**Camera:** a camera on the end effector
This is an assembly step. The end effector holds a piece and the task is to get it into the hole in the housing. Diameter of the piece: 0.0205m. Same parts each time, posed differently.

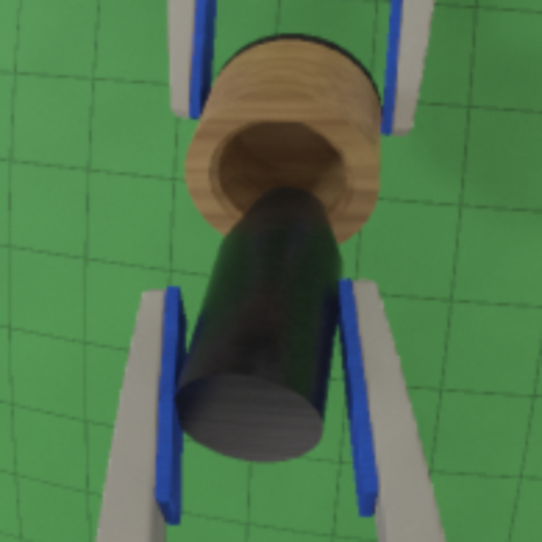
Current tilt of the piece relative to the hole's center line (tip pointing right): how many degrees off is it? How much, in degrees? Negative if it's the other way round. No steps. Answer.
+1
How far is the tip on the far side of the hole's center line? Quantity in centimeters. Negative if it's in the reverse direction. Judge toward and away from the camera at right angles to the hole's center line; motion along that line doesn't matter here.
+0.3
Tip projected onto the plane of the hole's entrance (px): [294, 196]
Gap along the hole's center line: 0.6 cm

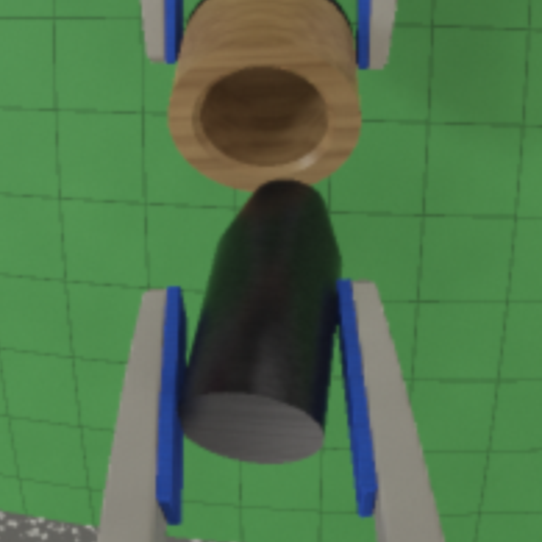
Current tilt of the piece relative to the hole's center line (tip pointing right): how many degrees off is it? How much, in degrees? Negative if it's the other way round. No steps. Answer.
+6
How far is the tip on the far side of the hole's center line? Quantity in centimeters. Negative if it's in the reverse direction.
+0.6
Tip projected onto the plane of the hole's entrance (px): [289, 150]
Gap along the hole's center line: 1.4 cm

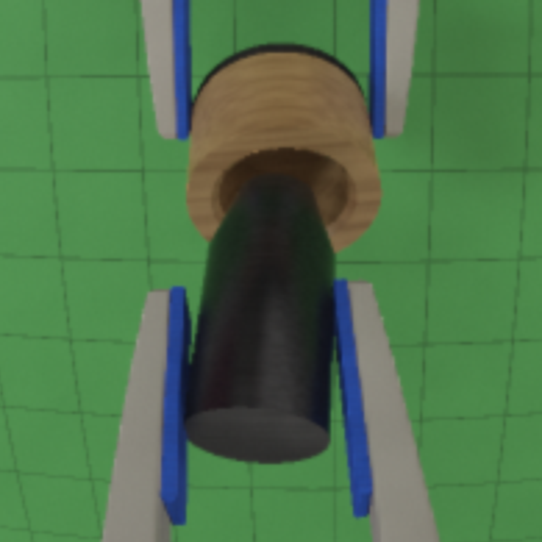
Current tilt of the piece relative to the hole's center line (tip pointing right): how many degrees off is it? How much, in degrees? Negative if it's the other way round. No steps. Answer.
+6
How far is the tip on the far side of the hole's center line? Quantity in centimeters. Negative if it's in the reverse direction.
-0.5
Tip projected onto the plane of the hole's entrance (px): [275, 182]
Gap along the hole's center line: 0.4 cm

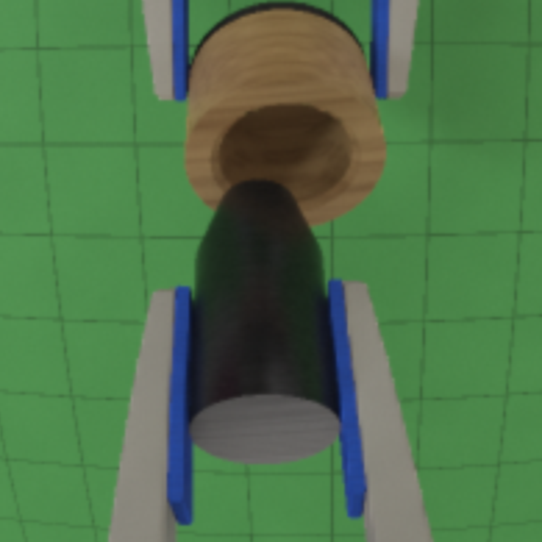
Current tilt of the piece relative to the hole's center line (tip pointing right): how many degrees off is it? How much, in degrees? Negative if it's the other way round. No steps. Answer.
+1
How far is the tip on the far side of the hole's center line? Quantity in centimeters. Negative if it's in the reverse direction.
+0.5
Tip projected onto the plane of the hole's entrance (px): [256, 185]
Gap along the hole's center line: 0.5 cm
